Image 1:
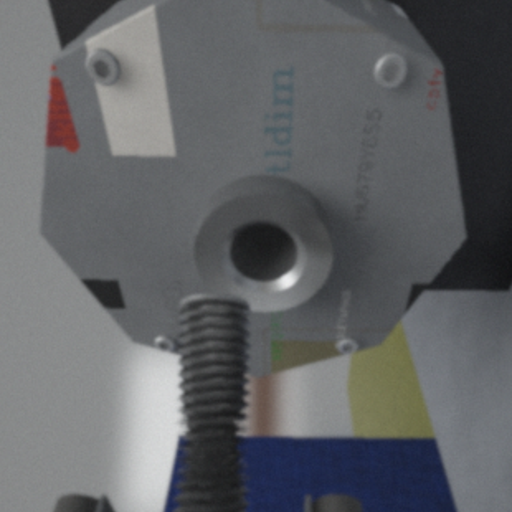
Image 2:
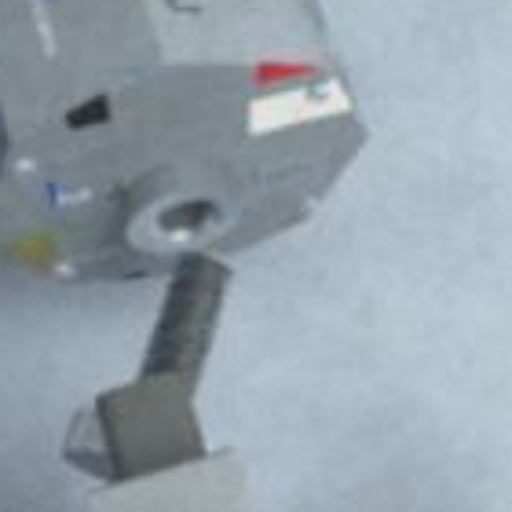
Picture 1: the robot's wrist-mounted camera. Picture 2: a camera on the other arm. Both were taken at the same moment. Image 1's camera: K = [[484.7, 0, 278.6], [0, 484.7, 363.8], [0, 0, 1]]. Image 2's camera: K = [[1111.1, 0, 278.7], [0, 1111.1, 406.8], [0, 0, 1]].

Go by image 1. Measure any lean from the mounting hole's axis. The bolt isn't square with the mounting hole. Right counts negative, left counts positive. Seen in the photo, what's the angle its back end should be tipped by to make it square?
5°
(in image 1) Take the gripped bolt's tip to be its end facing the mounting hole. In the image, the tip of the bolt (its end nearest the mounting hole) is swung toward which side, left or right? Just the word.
left
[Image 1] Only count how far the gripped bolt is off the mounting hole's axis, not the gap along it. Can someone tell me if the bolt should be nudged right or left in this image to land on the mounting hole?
It should be nudged right.
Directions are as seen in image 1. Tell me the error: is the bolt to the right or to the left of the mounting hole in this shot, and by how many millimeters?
To the left, 10.1 millimeters
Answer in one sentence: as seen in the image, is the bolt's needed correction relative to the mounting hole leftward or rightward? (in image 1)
Its needed correction is rightward.
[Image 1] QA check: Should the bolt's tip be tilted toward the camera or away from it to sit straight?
The tip should be tilted 33° away from the camera.
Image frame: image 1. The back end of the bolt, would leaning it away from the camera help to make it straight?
No
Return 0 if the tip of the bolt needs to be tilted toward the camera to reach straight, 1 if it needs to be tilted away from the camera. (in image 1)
1
